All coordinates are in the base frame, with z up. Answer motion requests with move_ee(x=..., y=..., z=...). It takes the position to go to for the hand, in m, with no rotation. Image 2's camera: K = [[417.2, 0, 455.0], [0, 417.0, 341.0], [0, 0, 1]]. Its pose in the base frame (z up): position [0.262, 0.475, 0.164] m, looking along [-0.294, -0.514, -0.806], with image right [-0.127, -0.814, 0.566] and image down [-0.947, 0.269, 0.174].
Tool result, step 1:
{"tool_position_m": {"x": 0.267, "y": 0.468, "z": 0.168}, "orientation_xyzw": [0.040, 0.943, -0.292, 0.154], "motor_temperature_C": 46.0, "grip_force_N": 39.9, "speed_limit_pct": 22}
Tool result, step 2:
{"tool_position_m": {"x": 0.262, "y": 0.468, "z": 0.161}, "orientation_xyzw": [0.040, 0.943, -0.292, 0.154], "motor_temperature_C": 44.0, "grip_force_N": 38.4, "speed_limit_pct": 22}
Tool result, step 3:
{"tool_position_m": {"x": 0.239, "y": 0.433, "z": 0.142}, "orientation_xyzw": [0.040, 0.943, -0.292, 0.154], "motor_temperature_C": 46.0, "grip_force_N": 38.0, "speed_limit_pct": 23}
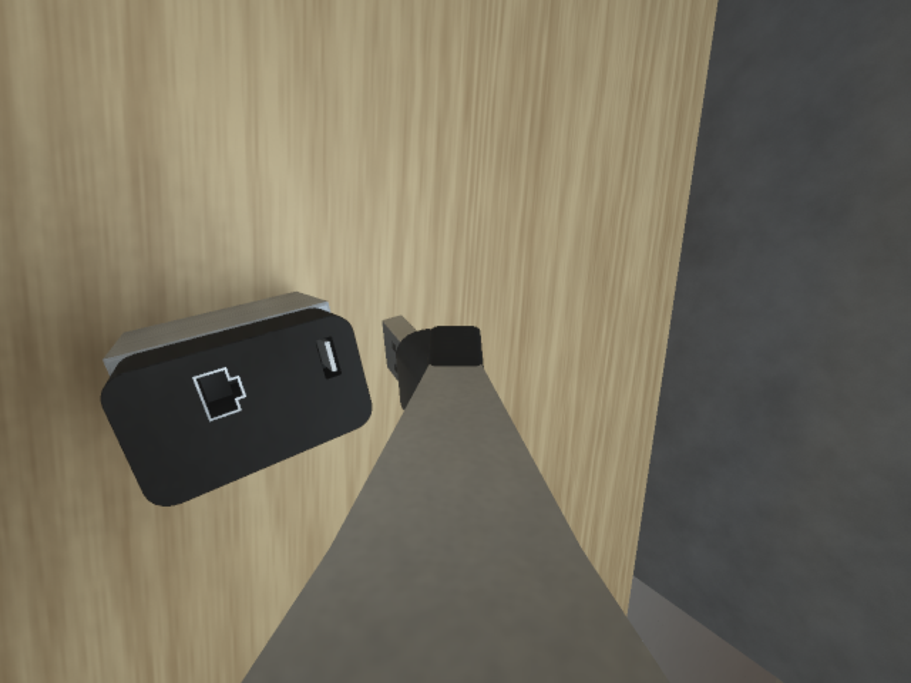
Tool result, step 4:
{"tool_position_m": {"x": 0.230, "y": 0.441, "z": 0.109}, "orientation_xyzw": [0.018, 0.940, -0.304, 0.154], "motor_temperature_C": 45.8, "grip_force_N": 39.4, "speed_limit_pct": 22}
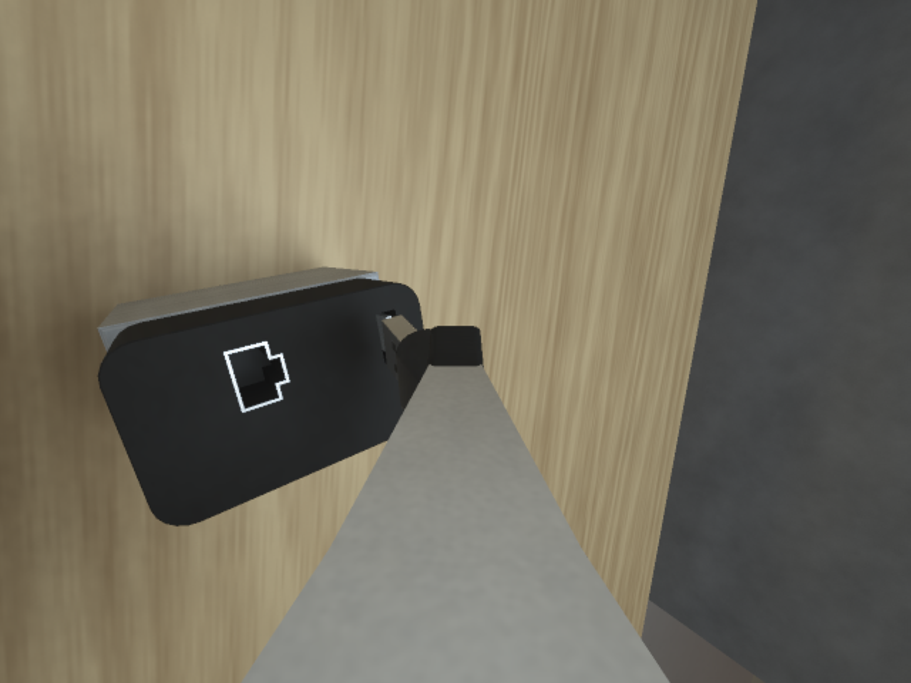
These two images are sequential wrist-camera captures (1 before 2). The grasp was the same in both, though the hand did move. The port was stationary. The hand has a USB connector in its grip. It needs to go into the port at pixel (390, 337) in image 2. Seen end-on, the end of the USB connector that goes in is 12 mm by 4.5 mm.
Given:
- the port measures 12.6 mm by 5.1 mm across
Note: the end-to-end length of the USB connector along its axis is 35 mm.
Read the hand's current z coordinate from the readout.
0.109 m
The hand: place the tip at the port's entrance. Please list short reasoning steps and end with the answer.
Now at {"x": 0.230, "y": 0.441, "z": 0.109}
Move by {"x": -0.002, "y": -0.004, "z": -0.011}
x: 0.230 - 0.002 = 0.228
y: 0.441 - 0.004 = 0.437
z: 0.109 - 0.011 = 0.098
=> move_ee(x=0.228, y=0.437, z=0.098)
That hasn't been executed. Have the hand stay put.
move_ee(x=0.230, y=0.441, z=0.109)
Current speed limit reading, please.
22%
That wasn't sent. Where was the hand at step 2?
{"x": 0.262, "y": 0.468, "z": 0.161}
